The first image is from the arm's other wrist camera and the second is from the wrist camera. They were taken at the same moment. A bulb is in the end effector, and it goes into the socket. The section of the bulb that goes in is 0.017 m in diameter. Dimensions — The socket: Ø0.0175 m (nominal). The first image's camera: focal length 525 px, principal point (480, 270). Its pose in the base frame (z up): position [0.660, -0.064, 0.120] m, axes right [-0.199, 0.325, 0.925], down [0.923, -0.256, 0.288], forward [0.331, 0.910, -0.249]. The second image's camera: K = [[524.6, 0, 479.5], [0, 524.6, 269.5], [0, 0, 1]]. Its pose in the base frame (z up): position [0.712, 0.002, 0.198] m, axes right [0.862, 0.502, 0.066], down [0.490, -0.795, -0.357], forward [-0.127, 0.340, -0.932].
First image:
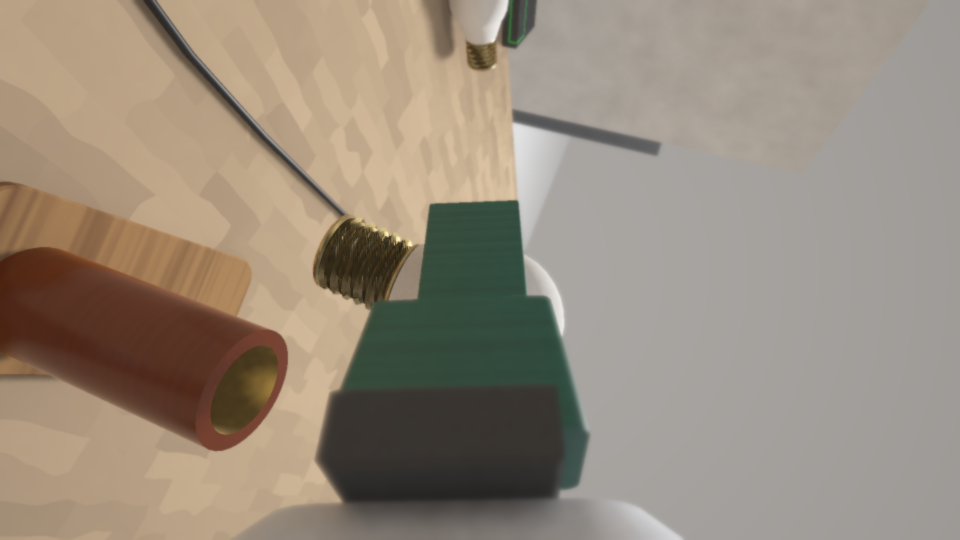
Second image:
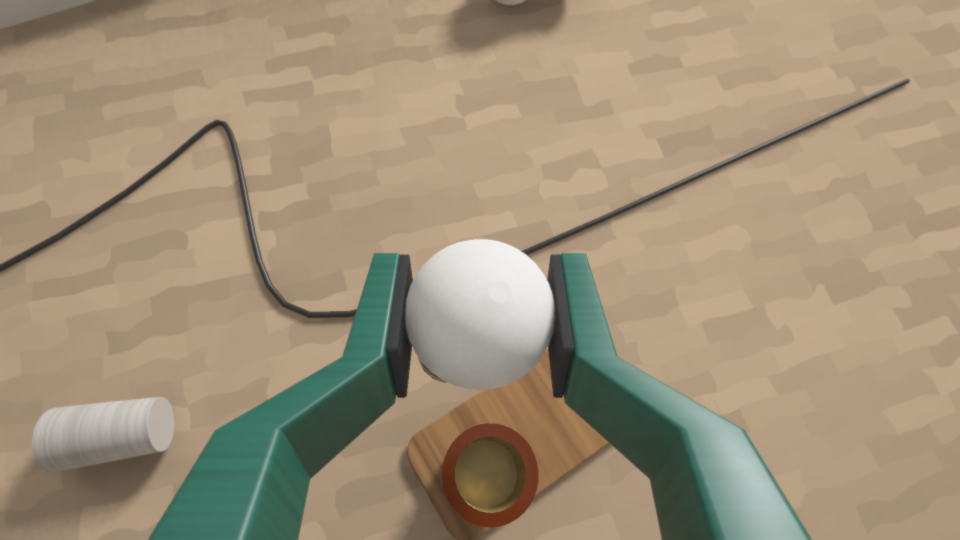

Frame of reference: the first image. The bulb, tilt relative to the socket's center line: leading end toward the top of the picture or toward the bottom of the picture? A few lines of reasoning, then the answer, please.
Leading end at (334, 249)
10 mm back along its center line: (376, 268)
If it were straight, that would be at (376, 263)
The difference has a component of 3.9 px toward the bottom of the picture
At about 4.84 px/mm, that's 3.9 / 4.84 = 0.8 mm
Its tail end leans asin(0.8 / 10) = 5° that way, so its leading end points toward the top of the picture
So: up
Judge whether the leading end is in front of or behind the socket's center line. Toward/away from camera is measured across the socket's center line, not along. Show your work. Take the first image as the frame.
Leading end at (334, 249), socket at (246, 389)
Gap along the axis ≈ 2.8 mm
Pushed straight in, it lands at (322, 245)
Its miss has a component of 11.3 px away from the viewer
Scale that way ≈ 2.76 px/mm
Offset = 11.3 / 2.76 = 4.1 mm
So: behind
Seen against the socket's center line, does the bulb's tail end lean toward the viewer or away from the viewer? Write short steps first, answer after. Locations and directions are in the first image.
If it were straight, the bulb would be seen about 60° from end-on
It's seen about 68° from end-on
Its tail end leans 68 - 60 = 8° away from the viewer, so its leading end points toward the viewer
So: away
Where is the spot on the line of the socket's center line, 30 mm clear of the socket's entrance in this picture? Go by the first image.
(385, 448)
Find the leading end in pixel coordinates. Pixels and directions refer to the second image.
(448, 350)
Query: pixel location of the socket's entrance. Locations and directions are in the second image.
(490, 473)
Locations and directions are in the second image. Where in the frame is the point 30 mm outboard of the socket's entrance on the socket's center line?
(503, 474)
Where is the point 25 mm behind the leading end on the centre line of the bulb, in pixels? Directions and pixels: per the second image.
(468, 326)
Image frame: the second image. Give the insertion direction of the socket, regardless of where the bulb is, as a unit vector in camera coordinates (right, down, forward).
[-0.07, 0.36, 0.93]
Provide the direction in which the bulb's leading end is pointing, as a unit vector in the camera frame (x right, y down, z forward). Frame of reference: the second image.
[-0.23, 0.34, 0.91]
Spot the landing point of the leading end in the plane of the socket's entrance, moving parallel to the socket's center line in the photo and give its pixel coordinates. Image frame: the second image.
(448, 352)
